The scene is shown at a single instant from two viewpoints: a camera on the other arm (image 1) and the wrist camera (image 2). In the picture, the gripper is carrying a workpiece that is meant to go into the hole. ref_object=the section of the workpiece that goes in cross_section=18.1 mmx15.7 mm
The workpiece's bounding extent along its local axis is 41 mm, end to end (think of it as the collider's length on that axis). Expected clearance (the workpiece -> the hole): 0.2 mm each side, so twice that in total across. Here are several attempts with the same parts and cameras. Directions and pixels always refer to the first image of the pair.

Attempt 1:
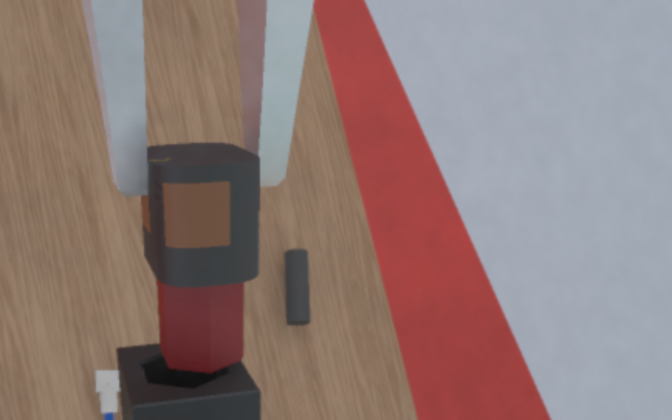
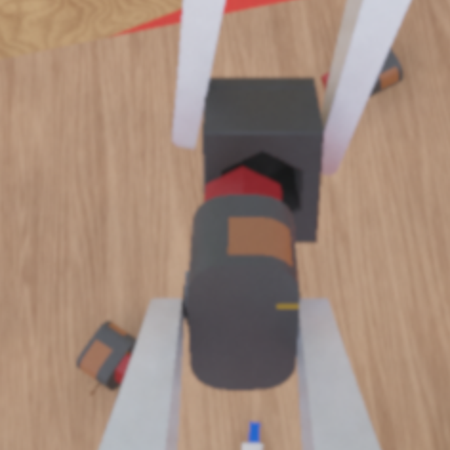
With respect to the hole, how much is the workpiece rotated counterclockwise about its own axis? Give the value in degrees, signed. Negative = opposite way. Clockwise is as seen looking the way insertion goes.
0
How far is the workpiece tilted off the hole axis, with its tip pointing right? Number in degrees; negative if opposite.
0
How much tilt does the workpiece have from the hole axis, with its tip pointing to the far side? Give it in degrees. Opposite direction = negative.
-2
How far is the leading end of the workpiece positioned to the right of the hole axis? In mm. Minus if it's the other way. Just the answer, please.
+3.7
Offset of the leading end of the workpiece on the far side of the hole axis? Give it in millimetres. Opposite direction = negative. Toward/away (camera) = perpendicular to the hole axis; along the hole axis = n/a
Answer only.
+2.6

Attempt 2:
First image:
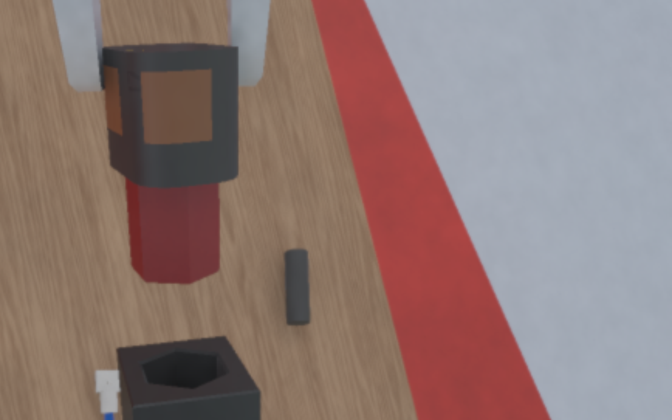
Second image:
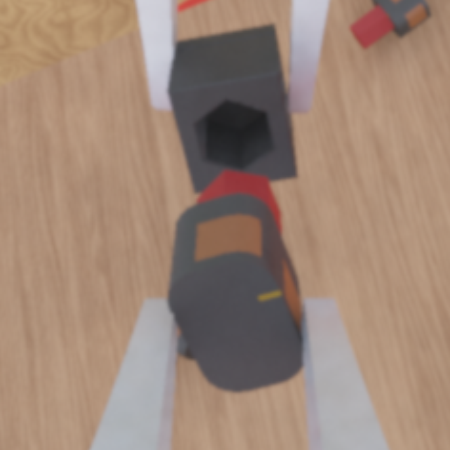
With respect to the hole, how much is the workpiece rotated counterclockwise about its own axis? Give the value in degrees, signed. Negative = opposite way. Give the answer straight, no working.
+8
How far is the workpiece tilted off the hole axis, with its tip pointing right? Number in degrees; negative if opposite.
0
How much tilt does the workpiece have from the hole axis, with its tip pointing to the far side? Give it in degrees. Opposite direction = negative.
+1
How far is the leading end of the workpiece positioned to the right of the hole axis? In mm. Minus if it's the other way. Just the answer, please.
-0.9
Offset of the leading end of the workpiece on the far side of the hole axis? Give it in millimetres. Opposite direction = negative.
+5.3

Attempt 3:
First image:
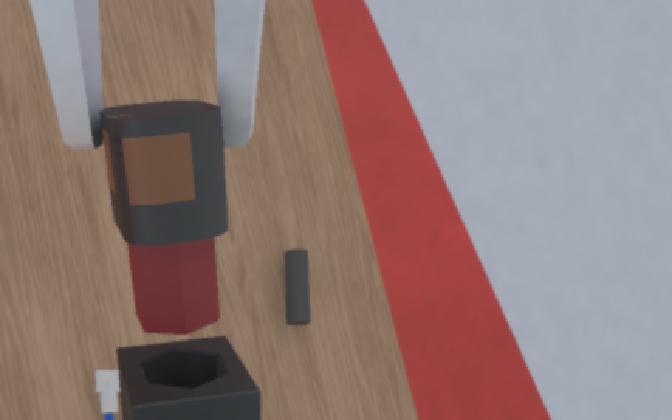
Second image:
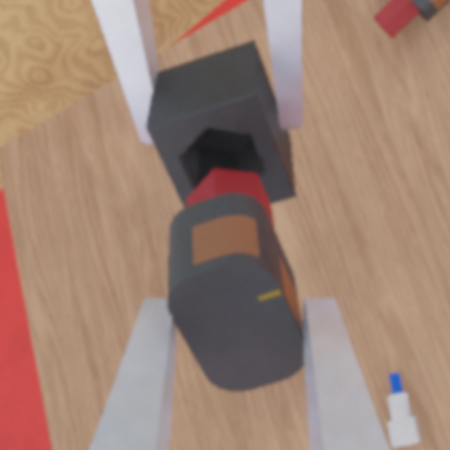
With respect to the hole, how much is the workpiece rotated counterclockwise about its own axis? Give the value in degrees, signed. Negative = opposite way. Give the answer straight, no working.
+1
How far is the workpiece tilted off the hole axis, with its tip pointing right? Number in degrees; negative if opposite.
+3
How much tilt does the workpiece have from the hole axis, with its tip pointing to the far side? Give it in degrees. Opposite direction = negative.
-1
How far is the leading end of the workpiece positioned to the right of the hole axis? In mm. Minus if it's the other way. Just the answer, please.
-0.8
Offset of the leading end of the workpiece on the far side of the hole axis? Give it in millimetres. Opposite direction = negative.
+3.7

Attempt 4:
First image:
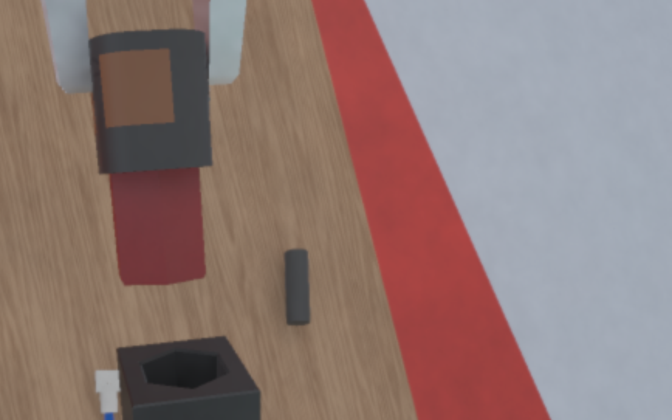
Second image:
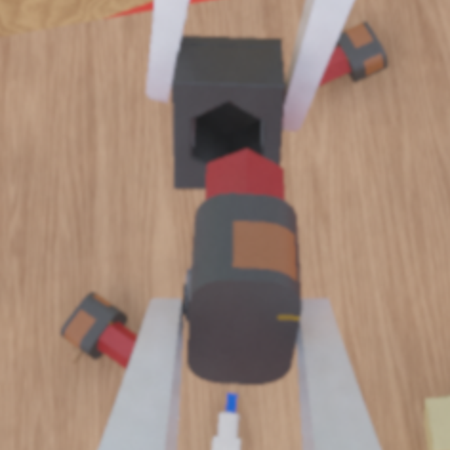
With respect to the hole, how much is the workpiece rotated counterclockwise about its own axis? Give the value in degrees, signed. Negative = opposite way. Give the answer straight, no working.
-2
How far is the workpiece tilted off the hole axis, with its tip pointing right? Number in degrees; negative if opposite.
+2
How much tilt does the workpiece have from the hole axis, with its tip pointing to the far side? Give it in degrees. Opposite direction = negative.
-11
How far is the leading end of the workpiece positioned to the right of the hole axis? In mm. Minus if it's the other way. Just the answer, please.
-3.5
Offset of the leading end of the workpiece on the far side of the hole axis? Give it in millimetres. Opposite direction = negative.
-1.8

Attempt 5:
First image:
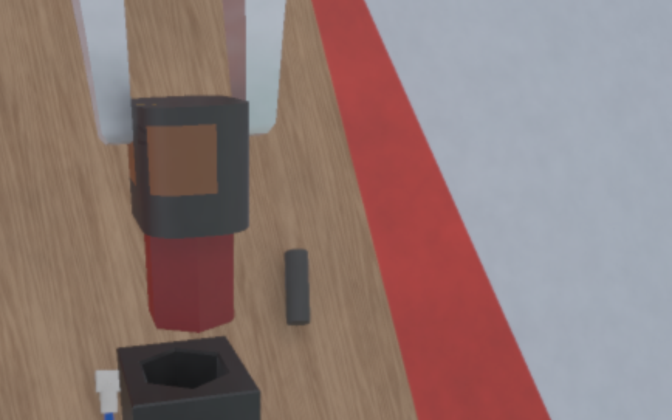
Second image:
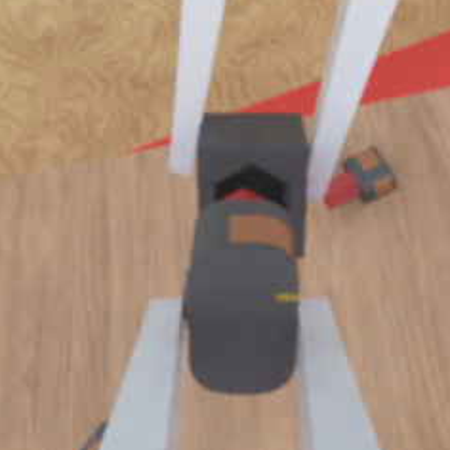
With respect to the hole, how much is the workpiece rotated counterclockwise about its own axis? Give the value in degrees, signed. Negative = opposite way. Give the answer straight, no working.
-1
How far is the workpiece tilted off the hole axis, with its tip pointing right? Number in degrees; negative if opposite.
0
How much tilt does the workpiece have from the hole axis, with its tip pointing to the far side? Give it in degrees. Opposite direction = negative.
-2
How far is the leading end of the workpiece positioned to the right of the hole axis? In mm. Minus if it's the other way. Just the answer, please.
+1.8
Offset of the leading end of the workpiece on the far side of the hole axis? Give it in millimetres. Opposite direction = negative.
+1.1
